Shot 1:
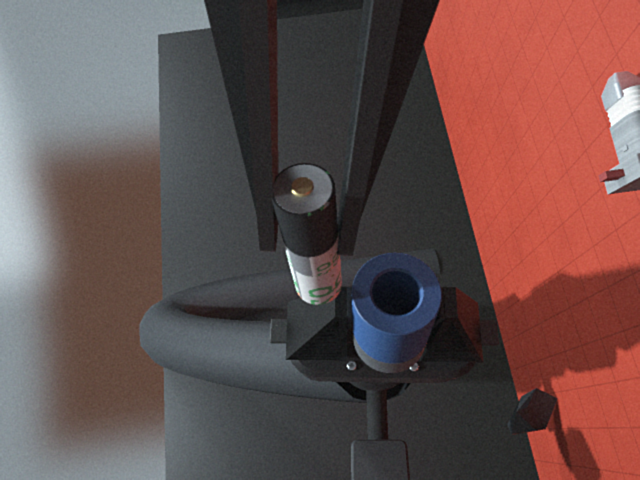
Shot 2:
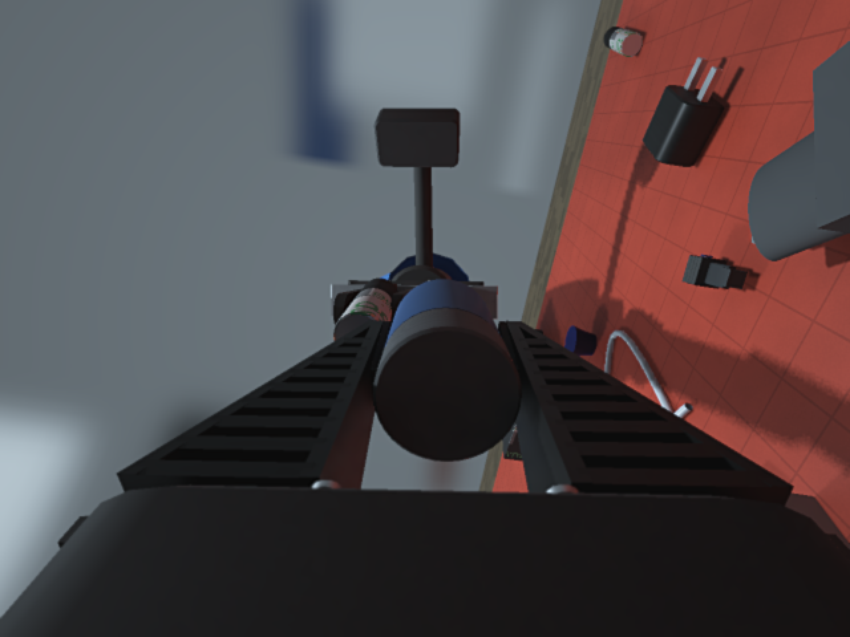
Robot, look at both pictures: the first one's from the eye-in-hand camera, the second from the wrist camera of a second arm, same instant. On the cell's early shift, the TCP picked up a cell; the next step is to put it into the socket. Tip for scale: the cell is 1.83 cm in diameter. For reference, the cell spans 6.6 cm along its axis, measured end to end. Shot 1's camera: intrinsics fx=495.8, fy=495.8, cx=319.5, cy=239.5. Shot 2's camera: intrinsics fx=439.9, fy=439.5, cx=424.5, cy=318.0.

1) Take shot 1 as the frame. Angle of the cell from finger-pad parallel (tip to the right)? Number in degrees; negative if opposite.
7

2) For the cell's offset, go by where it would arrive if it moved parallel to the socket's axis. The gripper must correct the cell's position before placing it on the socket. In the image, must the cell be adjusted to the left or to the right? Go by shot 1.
To the right

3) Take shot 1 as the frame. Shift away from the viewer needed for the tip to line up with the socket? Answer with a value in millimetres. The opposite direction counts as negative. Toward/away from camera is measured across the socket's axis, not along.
-3.7

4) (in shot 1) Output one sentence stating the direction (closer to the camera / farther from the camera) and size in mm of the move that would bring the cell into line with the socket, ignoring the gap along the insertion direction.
Move it 3.7 mm closer to the camera.
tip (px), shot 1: (318, 283)
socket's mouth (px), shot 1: (396, 291)
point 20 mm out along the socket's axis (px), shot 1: (400, 269)
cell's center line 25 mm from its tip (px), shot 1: (313, 254)
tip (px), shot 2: (358, 336)
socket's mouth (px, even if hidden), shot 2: (442, 326)
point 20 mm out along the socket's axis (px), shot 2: (441, 312)
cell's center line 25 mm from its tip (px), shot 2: (368, 317)
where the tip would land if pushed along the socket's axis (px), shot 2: (358, 336)
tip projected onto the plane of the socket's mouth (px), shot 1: (318, 283)
